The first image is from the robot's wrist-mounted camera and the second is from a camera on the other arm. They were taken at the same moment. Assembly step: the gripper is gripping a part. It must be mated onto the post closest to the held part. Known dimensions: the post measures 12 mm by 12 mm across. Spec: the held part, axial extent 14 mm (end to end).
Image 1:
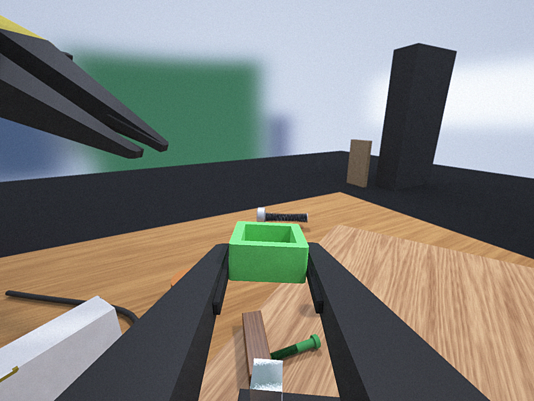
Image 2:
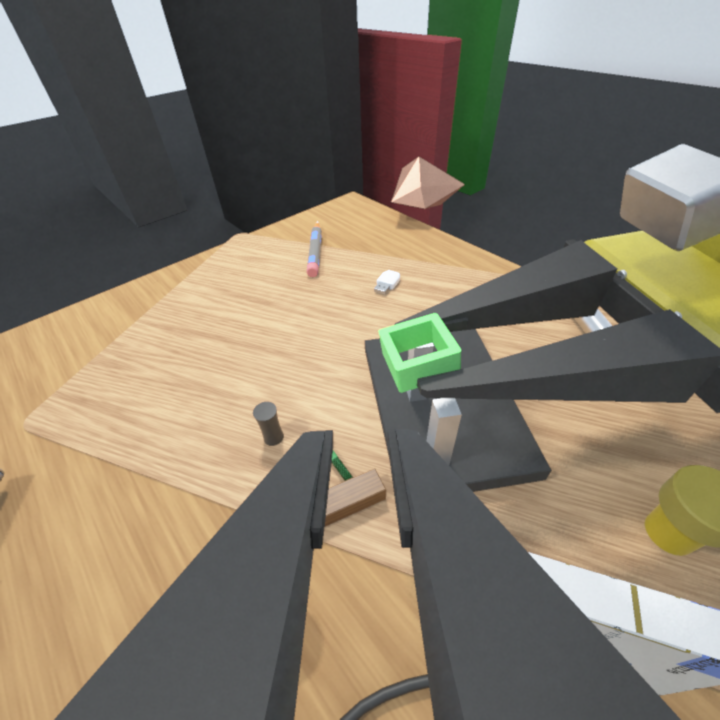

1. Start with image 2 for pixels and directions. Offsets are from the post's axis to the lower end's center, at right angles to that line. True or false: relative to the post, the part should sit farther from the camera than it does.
True
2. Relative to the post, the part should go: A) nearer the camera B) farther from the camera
B
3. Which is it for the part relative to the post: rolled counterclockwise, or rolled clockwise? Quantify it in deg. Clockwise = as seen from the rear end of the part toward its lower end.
counterclockwise, 5 degrees
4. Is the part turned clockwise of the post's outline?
No.
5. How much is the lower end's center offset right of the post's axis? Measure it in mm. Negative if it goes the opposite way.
-15.8
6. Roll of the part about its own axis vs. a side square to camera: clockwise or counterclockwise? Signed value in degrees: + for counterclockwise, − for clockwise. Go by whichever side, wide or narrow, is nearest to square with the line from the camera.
16
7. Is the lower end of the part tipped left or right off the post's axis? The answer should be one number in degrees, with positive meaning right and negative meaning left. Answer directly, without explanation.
8
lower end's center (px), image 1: [266, 264]
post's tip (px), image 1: [267, 374]
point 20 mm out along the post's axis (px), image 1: [266, 335]
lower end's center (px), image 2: [419, 362]
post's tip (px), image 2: [446, 407]
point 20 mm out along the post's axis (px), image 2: [451, 382]
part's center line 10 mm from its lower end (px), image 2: [418, 346]
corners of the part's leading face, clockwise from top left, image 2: [382, 352], [437, 335], [462, 374], [400, 393]
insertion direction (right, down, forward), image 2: [0.04, 0.70, 0.72]
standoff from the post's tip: 38.4 mm
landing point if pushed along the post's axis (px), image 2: [414, 413]
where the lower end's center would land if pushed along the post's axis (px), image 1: [267, 335]
